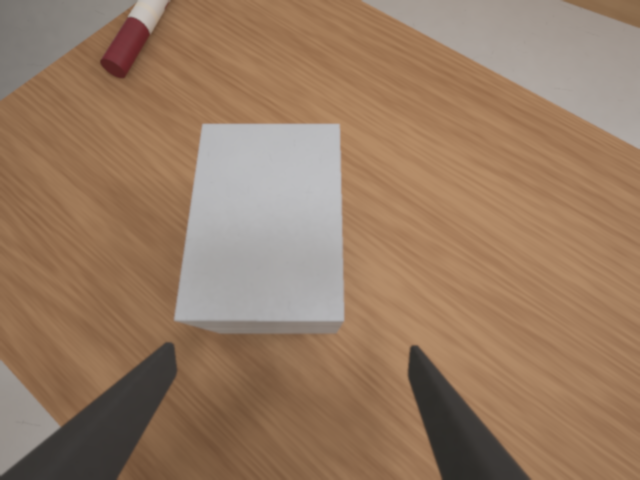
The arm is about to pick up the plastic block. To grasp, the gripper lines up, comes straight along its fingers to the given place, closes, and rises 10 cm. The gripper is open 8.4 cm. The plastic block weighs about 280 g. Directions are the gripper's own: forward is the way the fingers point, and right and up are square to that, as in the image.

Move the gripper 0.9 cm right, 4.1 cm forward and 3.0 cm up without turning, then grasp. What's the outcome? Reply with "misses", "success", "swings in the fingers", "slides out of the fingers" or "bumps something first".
bumps something first

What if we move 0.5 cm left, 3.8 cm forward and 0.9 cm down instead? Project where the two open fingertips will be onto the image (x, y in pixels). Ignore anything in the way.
[200, 326] and [376, 328]

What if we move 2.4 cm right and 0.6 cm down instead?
[242, 373] and [472, 376]

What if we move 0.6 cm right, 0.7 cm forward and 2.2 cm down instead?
[203, 397] and [414, 399]
